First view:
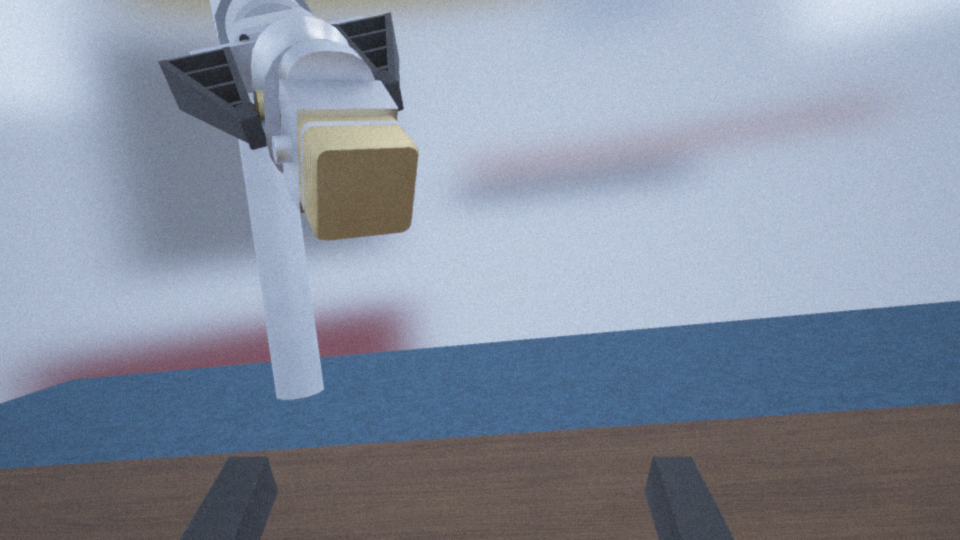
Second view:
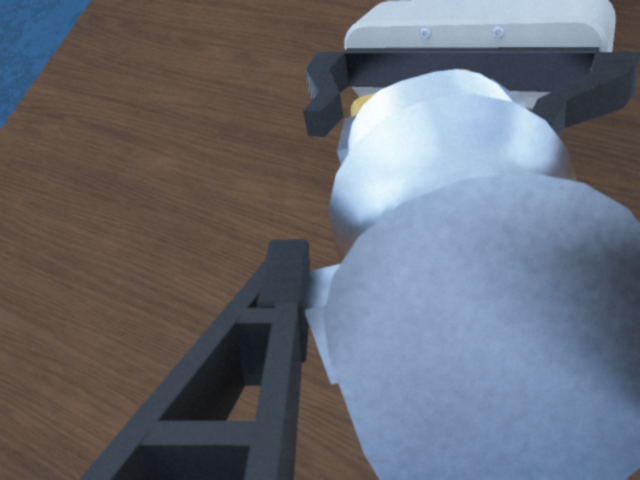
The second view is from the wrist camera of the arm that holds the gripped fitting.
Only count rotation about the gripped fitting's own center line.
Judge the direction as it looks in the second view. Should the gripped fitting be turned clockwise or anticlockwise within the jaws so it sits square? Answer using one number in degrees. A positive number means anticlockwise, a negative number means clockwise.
-14
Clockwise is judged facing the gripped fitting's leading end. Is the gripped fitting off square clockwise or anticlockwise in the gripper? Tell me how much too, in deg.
clockwise, 14 degrees
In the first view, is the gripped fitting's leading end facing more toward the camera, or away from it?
toward
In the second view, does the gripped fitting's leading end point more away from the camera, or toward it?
away
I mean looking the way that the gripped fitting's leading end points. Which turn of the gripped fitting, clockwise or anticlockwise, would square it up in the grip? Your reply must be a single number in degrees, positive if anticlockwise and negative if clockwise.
-14
